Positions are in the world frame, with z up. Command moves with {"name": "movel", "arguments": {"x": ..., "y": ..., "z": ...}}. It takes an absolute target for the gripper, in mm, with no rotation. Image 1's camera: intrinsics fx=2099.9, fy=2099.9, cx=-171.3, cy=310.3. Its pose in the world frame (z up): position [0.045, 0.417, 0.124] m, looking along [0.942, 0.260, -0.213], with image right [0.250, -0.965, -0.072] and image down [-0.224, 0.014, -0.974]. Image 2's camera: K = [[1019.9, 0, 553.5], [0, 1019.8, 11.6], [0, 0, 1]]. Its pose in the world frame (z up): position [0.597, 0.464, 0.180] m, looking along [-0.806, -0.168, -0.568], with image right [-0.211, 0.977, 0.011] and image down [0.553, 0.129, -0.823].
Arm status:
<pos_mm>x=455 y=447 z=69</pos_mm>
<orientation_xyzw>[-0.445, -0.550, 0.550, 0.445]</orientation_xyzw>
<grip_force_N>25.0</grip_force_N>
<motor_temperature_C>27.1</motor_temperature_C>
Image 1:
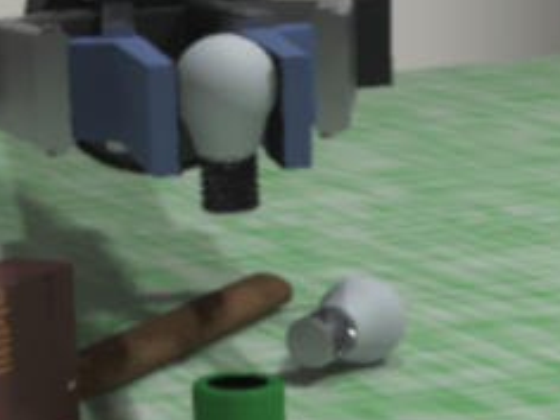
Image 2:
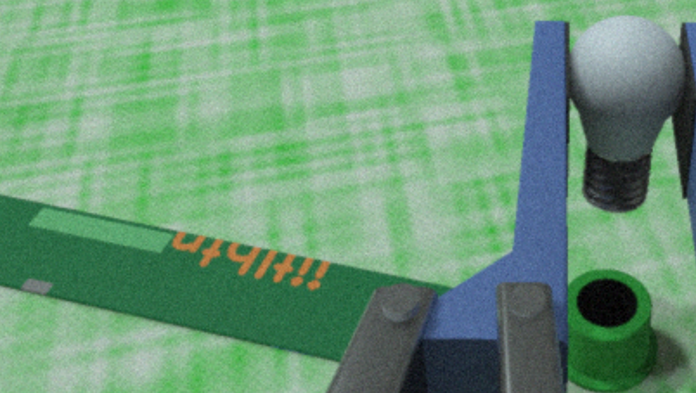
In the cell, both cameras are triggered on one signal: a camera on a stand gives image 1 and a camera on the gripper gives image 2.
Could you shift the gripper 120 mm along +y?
{"name": "movel", "arguments": {"x": 455, "y": 567, "z": 69}}
